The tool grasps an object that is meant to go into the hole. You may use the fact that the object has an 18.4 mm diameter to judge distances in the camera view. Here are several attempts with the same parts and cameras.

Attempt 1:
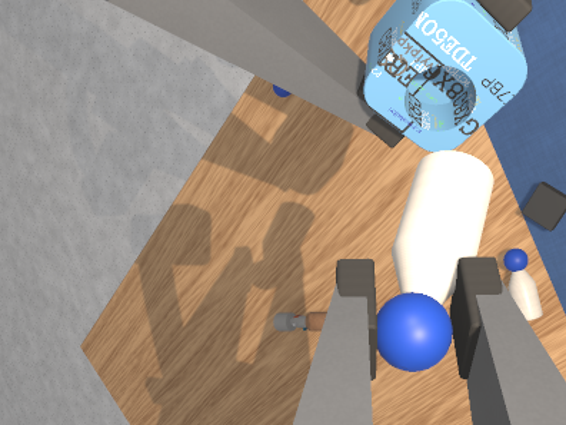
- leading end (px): [455, 175]

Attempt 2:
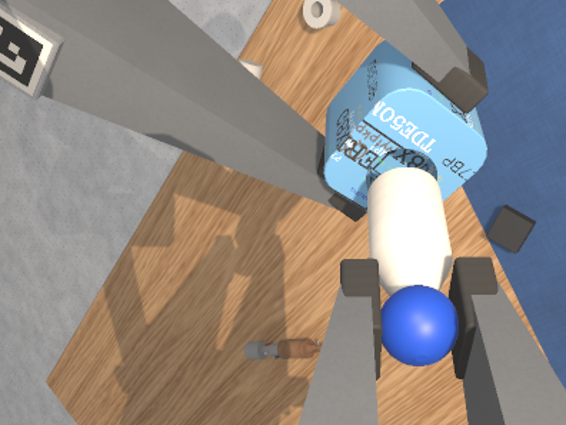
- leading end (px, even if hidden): [403, 196]

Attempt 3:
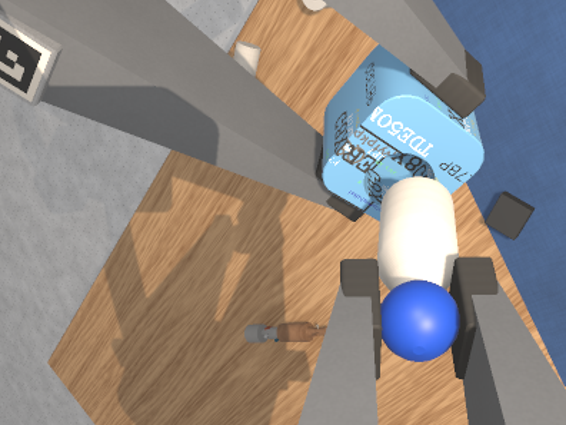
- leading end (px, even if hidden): [416, 207]

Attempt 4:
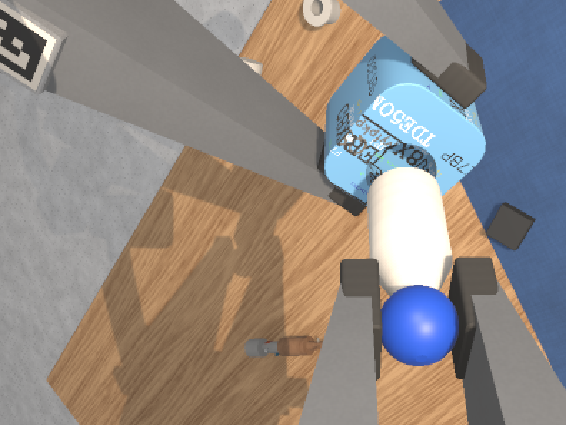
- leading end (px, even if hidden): [403, 196]

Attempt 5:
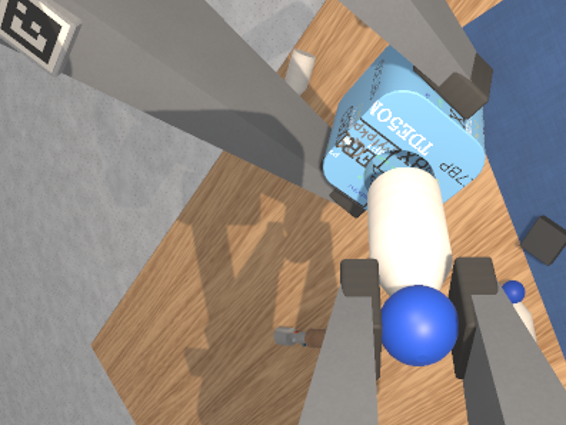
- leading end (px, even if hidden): [403, 196]

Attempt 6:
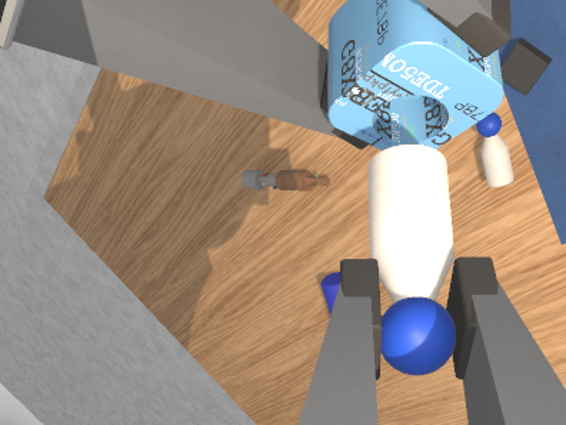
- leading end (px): [406, 165]

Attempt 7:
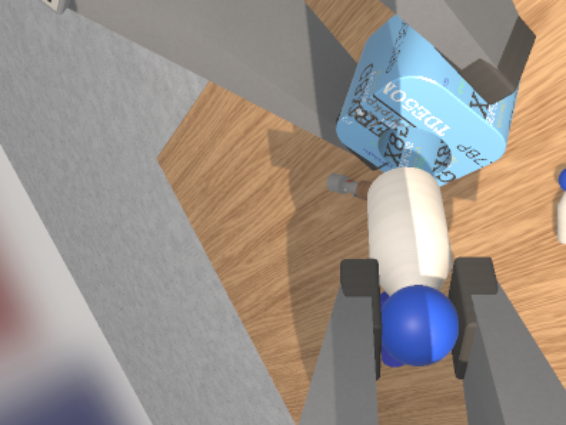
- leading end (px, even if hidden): [403, 196]

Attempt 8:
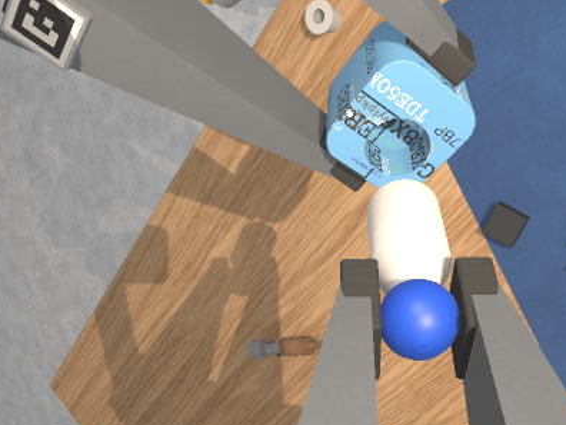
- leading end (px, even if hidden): [402, 210]
